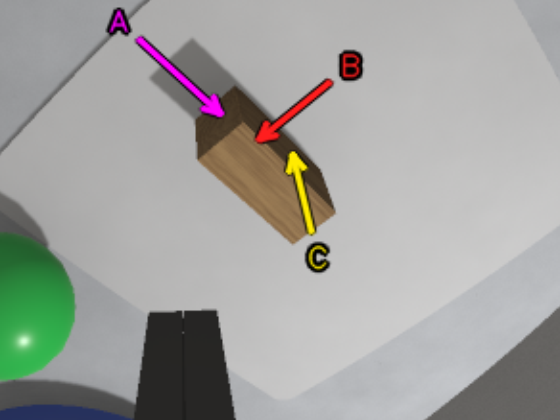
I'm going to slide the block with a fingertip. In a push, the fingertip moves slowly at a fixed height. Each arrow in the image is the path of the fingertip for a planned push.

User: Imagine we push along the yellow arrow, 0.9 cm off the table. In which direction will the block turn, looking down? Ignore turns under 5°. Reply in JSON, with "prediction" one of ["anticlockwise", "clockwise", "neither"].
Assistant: {"prediction": "anticlockwise"}
